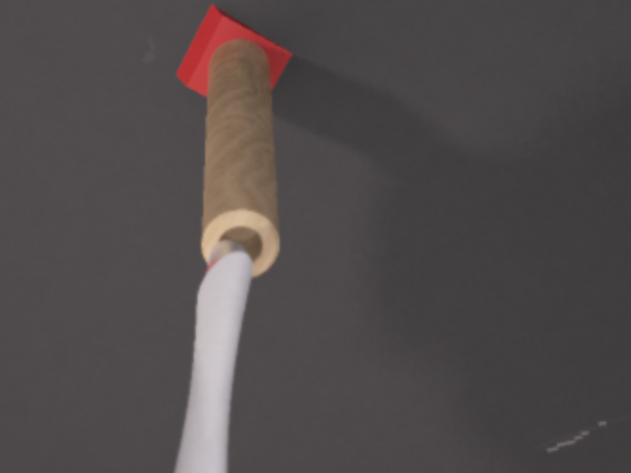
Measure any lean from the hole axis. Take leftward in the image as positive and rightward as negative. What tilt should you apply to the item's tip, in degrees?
4°
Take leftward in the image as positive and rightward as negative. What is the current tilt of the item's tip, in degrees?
-4°
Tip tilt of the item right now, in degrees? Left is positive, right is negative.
-4°
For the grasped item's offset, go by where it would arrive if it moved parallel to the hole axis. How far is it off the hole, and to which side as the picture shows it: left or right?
1.3 mm to the left
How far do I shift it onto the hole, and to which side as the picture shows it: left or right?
1.3 mm to the right
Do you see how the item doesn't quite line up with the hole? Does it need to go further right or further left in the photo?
It needs to go further right.
